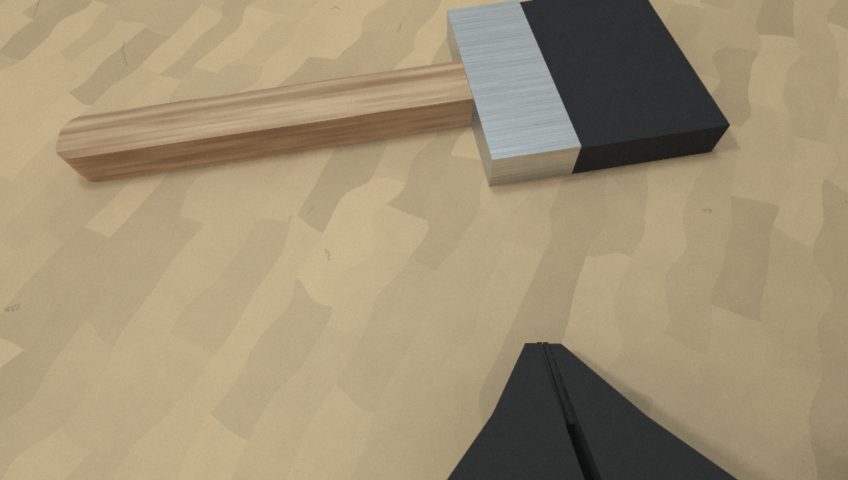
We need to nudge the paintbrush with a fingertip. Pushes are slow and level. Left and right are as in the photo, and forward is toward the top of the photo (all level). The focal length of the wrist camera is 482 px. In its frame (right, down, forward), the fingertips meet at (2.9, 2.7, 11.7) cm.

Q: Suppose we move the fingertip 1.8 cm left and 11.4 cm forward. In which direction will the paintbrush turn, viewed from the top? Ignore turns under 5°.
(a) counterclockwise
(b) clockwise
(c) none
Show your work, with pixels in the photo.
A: The push goes from (541, 352) to (453, 46).
In the photo, it goes mostly up.
The center of mass is at (468, 92).
The push's line passes through the center of mass.
Pushing up, through the center of mass, slides it with almost no turn.
Answer: c
